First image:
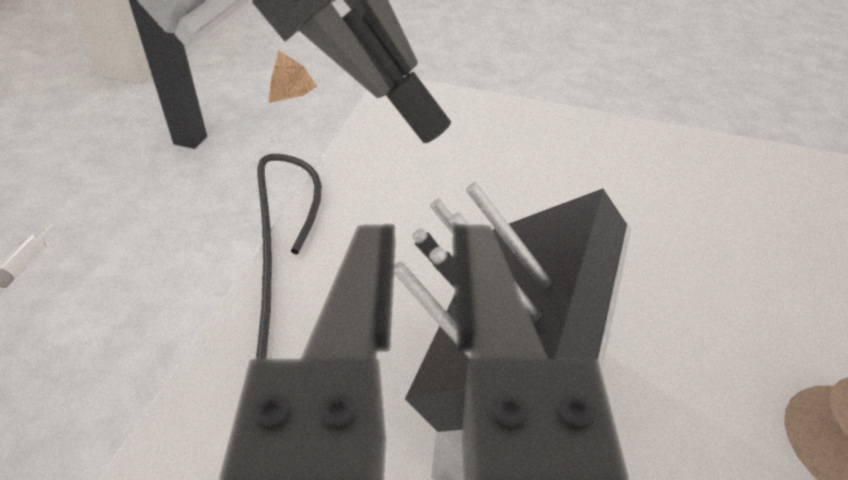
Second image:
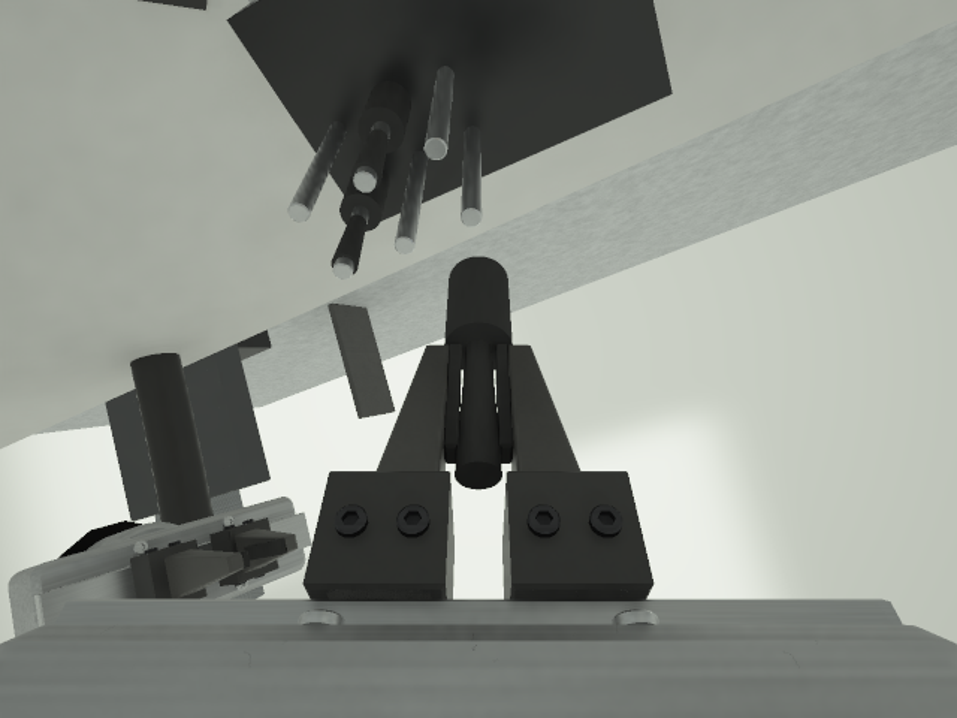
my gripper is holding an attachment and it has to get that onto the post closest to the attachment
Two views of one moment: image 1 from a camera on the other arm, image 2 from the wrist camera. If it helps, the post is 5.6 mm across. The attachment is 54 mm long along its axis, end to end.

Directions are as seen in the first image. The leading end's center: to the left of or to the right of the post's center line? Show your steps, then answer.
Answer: Leading end at (437, 132), post at (470, 186)
Gap along the axis ≈ 25.8 mm
Pushed straight on, it lands at (475, 182)
Its miss has a component of 6.1 px to the right
Scale that way ≈ 2.51 px/mm
Offset = 6.1 / 2.51 = 2.4 mm
=> right
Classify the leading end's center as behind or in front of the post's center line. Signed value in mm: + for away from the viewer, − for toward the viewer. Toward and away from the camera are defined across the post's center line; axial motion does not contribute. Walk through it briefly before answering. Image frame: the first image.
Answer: The first image: leading end at (437, 132), post at (470, 186)
The second image: leading end at (478, 280), post at (471, 218)
Let g be the gap along the axis, d the offset away from the first image's camera, and s the offset to the right in the first image
s ≈ 2.4 mm
In the first image it looks 24.2 mm out along the axis: 0.94 g + 0.33 d = 24.2
In the second image it looks 14.0 mm out along the axis: 0.48 g - 0.77 d + 0.41 s = 14.0
Solving: g = 26.0 mm, d = -0.7 mm
=> -0.7
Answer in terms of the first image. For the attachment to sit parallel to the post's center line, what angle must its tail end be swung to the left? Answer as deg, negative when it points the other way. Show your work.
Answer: Leading end at (437, 132)
50 mm back along its center line: (353, 23)
If it were straight, that would be at (353, 23)
The difference has a component of 0.3 px to the left
At about 2.83 px/mm, that's 0.3 / 2.83 = 0.1 mm
Its tail end leans asin(0.1 / 50) = 0° that way
=> 0
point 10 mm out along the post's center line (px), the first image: (456, 167)
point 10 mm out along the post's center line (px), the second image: (471, 238)
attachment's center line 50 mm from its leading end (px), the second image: (478, 455)
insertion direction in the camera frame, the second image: [0.00, -0.68, 0.73]
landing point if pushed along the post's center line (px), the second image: (478, 224)
